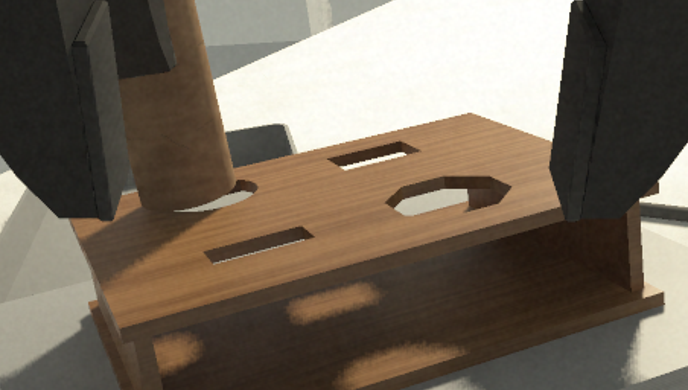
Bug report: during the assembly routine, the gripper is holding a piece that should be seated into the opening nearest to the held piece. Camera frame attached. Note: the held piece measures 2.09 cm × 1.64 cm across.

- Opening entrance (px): (209, 195)
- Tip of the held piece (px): (188, 191)
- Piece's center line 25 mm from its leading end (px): (160, 80)
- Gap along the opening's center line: 2.2 mm
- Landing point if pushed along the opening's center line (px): (190, 200)
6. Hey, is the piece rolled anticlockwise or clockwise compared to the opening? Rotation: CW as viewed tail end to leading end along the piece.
Clockwise
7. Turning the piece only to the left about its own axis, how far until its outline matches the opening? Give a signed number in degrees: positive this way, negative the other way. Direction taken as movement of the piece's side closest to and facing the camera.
-24
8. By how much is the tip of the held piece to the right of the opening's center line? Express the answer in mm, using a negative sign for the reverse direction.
-4.3
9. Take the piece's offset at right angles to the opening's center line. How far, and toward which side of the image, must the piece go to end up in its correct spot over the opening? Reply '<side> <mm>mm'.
right 4.3mm
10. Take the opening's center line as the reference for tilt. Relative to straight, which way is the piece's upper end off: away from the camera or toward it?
Its upper end is off toward the camera.
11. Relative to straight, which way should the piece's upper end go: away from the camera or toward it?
Its upper end should go away from the camera.
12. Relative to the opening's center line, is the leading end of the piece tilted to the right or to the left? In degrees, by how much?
Right, 3°
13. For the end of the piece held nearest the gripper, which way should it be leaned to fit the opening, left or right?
right
